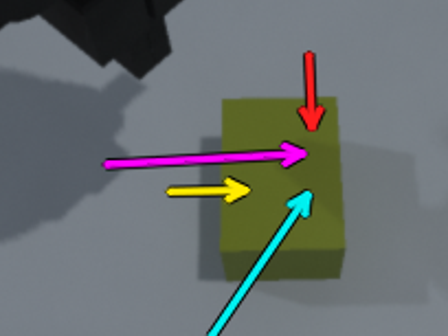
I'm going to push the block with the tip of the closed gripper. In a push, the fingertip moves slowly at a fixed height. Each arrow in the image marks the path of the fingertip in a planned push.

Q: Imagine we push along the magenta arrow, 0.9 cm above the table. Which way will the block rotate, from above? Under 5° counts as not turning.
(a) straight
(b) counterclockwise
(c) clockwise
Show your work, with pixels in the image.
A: The push goes from [107, 164] to [302, 153].
In the image, it goes mostly right.
The center of mass is at [281, 189]. Projected to the push's height, it's at [281, 197].
The push's line passes above the center of mass.
Pushing right, above the center of mass, turns it clockwise.
Answer: c
